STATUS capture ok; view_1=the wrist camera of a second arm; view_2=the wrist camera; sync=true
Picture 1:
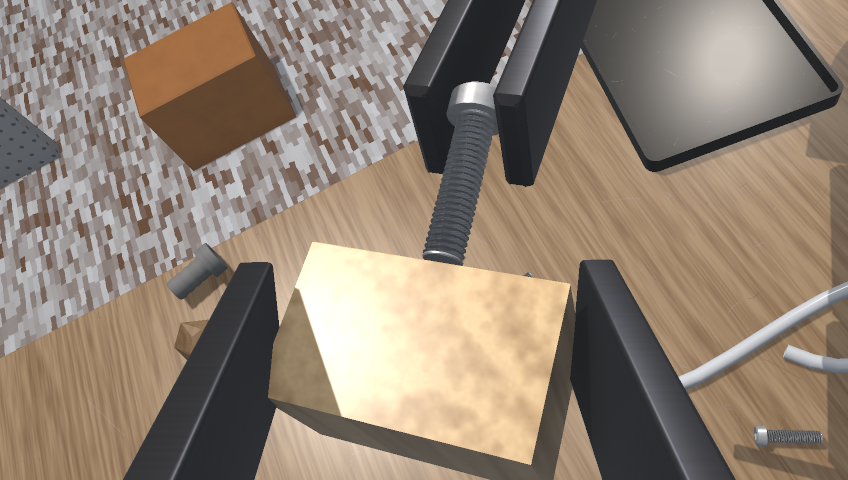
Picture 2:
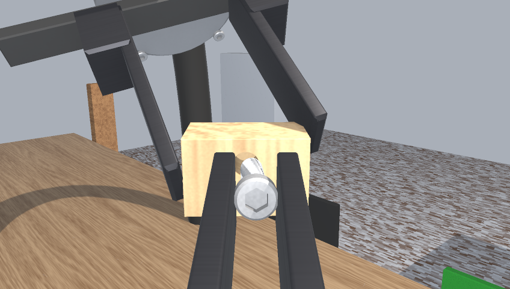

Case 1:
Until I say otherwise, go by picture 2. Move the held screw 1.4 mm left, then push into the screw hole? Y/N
No. Tilt the held screw's rear end 4° away from the camera, pivoting on its tip. Then make that move, and slide it straight in.
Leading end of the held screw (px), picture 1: (442, 261)
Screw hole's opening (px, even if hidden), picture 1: (445, 283)
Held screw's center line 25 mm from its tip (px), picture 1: (479, 108)
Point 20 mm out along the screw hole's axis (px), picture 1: (481, 161)
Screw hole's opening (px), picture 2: (245, 164)
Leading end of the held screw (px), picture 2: (251, 168)
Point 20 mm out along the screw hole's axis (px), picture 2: (245, 191)
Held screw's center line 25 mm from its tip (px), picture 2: (256, 197)
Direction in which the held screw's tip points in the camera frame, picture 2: [-0.05, -0.19, 0.98]
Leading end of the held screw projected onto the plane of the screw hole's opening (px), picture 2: (251, 164)
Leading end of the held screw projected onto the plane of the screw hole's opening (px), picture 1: (435, 281)
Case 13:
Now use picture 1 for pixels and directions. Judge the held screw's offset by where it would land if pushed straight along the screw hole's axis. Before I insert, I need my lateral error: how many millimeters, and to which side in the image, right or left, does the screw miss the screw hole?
1.4 mm, left
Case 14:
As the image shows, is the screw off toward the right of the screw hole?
No
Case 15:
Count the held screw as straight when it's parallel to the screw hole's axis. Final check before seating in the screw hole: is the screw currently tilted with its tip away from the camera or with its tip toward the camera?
It is tilted with its tip 3° away from the camera.
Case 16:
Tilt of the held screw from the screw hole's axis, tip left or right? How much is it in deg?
Right, 3°
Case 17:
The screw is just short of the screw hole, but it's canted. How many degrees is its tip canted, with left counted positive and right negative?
-3°
